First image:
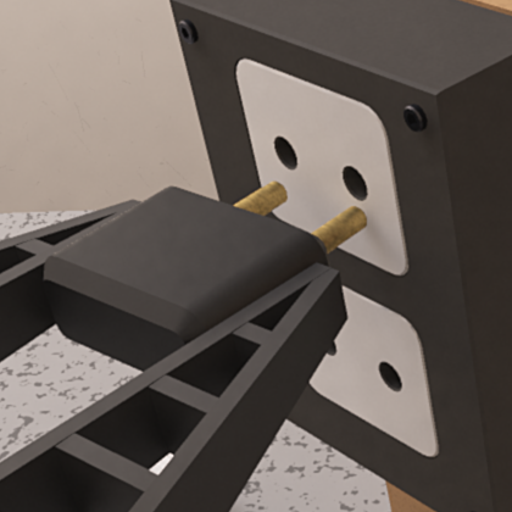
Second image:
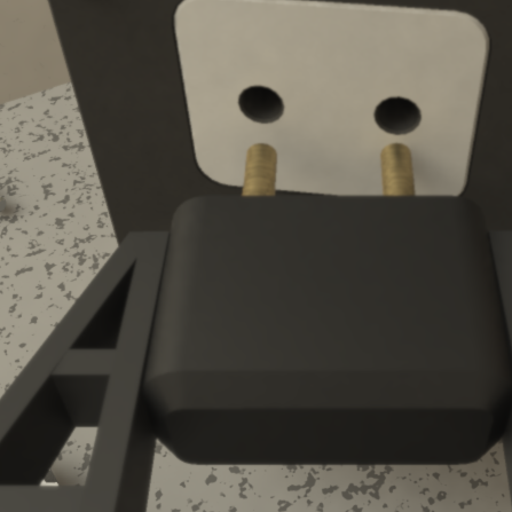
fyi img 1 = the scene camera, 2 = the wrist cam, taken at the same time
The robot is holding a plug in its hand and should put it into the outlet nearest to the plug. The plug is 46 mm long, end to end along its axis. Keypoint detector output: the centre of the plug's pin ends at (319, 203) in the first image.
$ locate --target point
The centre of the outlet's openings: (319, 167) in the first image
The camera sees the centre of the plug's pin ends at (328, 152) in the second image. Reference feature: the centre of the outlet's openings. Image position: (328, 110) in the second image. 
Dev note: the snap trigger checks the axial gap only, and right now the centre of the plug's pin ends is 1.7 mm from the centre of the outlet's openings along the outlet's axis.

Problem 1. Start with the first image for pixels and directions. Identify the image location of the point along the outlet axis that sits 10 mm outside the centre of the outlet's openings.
(274, 191)
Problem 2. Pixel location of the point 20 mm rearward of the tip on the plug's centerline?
(237, 256)
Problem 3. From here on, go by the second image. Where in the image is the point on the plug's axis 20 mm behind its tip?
(328, 255)
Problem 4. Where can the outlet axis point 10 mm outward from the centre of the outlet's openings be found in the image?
(318, 157)
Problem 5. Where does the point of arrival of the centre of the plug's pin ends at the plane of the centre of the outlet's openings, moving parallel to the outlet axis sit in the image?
(330, 145)
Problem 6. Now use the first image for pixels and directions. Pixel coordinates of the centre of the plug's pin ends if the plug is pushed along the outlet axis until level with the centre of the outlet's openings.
(326, 199)
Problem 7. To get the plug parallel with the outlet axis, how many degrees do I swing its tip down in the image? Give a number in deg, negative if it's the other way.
+4
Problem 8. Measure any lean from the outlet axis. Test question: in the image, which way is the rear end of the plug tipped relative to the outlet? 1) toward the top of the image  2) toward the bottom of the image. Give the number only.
2
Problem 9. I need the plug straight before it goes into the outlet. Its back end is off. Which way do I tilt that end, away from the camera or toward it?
Away from the camera.
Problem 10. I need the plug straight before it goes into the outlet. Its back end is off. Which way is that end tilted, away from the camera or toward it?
Toward the camera.
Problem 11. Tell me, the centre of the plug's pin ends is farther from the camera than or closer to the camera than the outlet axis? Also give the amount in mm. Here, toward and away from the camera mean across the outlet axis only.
3 mm farther
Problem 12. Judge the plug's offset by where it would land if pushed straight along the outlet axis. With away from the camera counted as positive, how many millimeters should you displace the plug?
-3 mm
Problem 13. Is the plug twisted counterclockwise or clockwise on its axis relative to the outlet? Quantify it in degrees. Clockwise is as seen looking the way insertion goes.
0°
